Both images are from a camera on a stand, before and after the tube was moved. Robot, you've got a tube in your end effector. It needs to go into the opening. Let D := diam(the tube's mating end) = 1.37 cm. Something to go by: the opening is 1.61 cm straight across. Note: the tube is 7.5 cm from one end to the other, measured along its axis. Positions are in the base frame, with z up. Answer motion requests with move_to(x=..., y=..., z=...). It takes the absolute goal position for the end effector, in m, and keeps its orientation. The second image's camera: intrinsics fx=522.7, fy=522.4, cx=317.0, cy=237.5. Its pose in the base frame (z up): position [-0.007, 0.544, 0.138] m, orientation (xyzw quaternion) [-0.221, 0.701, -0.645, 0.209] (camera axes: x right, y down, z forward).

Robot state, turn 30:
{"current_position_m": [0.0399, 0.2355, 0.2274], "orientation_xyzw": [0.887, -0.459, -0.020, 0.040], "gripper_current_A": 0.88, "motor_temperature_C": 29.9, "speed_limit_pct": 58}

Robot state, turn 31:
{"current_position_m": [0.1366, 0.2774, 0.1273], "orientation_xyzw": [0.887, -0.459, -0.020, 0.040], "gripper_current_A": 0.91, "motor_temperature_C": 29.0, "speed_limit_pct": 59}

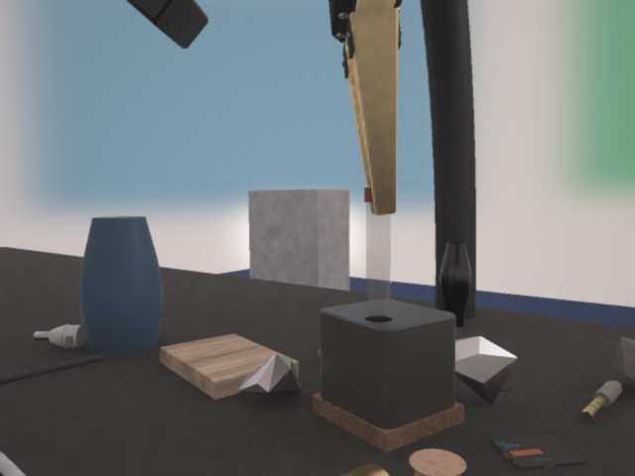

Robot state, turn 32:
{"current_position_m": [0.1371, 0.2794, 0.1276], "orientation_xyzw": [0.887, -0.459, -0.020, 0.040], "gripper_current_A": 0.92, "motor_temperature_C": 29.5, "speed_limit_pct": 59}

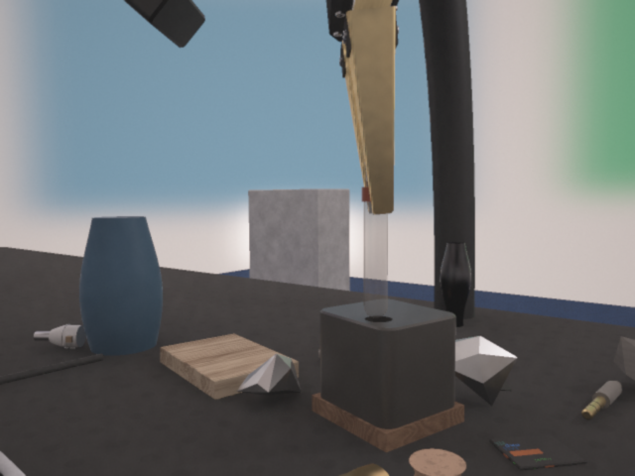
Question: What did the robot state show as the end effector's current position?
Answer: [0.1371, 0.2794, 0.1276]
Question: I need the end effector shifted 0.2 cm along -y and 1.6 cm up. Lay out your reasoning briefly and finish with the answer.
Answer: Now at [0.1371, 0.2794, 0.1276]
Move by [0.0000, -0.0020, 0.0160]
x: 0.1371 + 0.0000 = 0.1371
y: 0.2794 - 0.0020 = 0.2774
z: 0.1276 + 0.0160 = 0.1436
Answer: move_to(x=0.1371, y=0.2774, z=0.1436)
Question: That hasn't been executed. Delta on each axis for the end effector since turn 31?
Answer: [0.0005, 0.0020, 0.0003]
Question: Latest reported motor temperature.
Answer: 29.5 C
